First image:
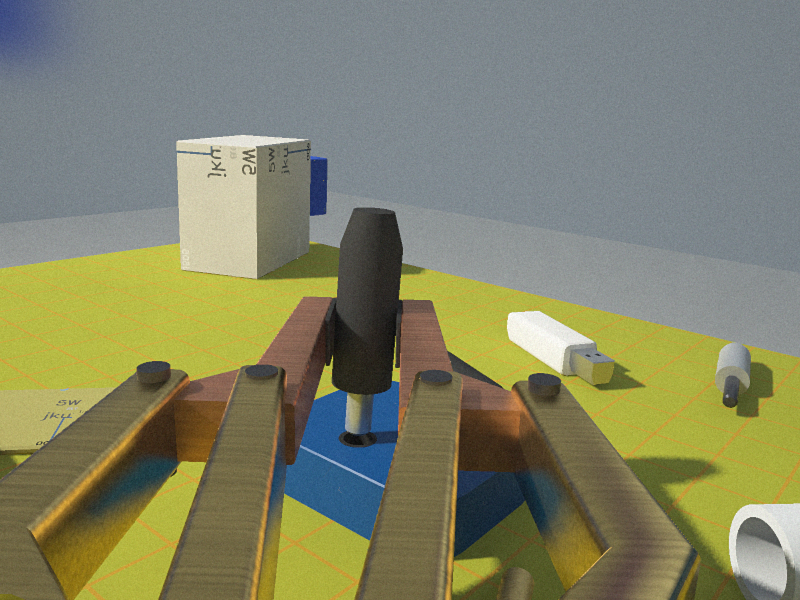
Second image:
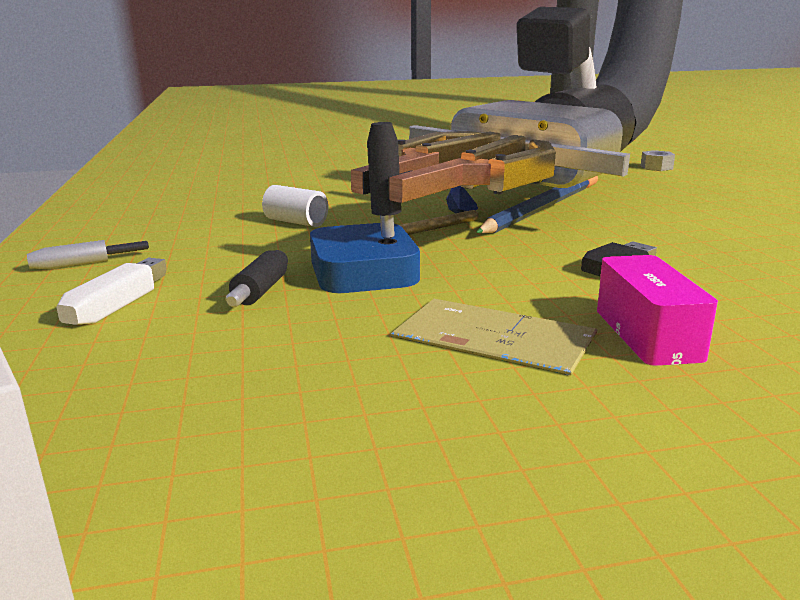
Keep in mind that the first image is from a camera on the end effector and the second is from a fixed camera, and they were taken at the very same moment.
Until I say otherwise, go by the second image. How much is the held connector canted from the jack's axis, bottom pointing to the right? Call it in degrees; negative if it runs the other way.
2

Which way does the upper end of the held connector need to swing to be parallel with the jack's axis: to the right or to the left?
right
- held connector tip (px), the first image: [357, 431]
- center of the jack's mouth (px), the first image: [357, 438]
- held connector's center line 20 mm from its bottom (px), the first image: [364, 341]
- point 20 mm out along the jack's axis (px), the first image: [361, 349]
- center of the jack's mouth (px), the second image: [387, 241]
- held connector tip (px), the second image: [387, 237]
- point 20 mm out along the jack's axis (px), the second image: [386, 194]
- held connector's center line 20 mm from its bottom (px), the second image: [385, 190]
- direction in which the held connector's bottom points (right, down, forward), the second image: [0.05, 0.93, 0.38]
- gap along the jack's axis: 1.7 mm
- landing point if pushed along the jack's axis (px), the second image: [388, 241]
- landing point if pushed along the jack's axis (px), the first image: [357, 439]

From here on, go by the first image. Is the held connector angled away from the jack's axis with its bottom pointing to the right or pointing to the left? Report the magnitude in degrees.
2° left

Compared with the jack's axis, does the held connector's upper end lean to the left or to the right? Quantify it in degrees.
2° right
